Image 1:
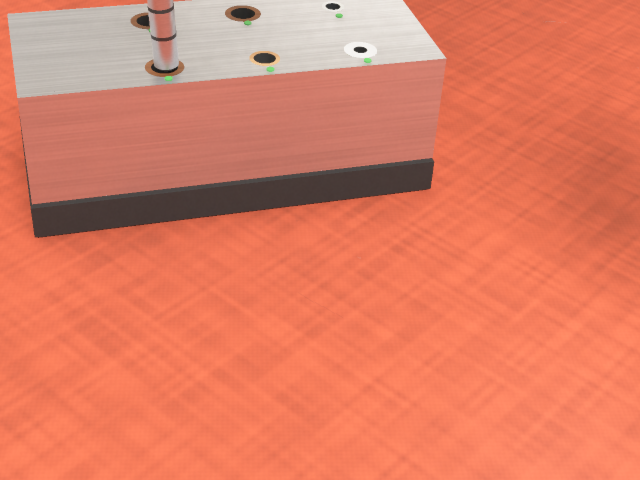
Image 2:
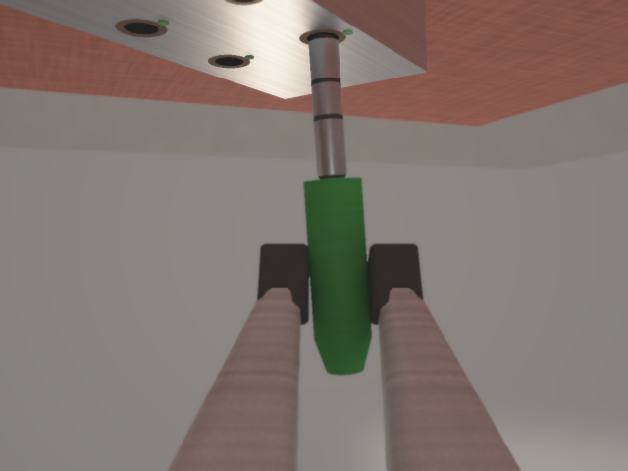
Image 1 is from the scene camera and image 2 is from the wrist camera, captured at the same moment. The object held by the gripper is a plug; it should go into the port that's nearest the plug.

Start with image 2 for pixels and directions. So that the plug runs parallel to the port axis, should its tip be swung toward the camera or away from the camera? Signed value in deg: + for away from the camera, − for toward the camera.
2
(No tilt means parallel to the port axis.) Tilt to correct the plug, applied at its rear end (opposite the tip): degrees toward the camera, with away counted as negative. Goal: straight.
2°
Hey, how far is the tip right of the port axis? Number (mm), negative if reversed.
0.1
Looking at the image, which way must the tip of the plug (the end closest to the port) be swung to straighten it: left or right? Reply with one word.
right
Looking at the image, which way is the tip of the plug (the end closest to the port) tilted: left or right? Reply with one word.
left
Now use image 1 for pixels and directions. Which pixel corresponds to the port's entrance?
(164, 67)
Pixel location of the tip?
(166, 66)
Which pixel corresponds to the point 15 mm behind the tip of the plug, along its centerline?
(161, 13)
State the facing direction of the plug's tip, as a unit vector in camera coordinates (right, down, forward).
[0.00, 0.77, 0.64]
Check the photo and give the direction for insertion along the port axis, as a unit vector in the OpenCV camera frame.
[-0.05, 0.79, 0.61]
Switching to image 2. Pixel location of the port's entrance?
(322, 38)
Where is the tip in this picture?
(323, 38)
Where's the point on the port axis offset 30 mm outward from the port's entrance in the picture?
(326, 178)
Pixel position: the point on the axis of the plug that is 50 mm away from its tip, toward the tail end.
(338, 273)
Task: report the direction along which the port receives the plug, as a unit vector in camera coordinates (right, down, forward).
[-0.03, -1.00, 0.02]
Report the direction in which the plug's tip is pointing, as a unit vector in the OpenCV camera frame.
[-0.07, -1.00, -0.02]
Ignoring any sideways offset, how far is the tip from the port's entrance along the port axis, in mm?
0.3 mm
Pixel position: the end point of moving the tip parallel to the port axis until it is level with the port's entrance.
(323, 37)
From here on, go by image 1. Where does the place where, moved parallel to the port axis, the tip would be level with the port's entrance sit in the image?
(166, 67)
